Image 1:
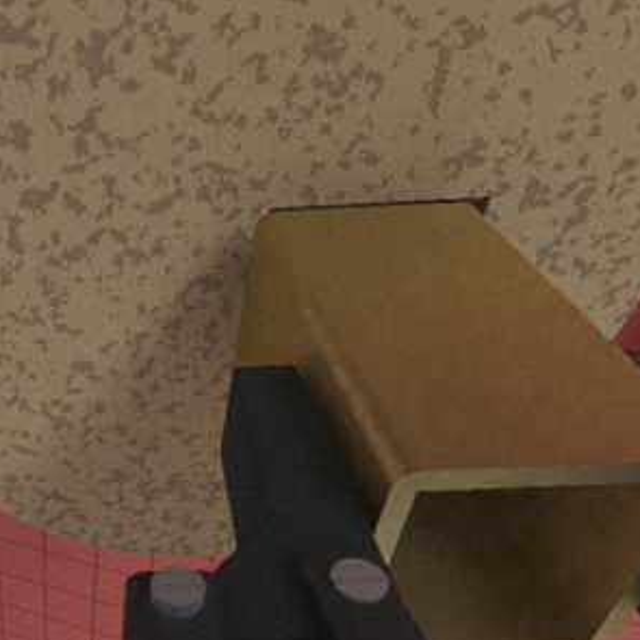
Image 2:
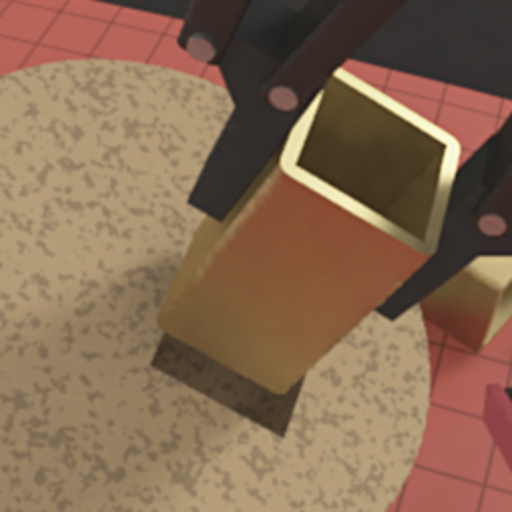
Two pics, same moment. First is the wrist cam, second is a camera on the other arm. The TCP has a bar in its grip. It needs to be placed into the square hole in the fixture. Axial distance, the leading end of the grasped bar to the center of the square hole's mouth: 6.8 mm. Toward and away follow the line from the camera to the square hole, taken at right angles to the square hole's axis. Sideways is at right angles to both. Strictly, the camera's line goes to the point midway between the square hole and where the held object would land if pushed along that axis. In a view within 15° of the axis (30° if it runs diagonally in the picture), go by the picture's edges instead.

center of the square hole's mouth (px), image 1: (353, 298)
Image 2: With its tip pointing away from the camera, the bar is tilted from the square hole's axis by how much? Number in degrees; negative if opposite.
-1
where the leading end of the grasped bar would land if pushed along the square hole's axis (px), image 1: (330, 281)
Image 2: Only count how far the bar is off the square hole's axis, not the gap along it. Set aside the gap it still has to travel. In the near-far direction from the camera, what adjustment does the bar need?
Move it nearer the camera.
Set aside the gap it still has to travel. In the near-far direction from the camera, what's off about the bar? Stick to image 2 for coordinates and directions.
It's too far from the camera.
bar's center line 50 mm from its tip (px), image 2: (364, 167)
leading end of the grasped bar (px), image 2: (241, 306)
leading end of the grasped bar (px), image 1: (343, 304)
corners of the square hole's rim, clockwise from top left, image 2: (200, 251), (324, 322), (284, 439), (149, 365)
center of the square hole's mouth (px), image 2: (241, 343)
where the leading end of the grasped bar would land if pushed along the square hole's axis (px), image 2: (227, 321)
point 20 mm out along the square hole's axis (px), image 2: (284, 297)
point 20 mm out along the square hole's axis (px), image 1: (398, 372)
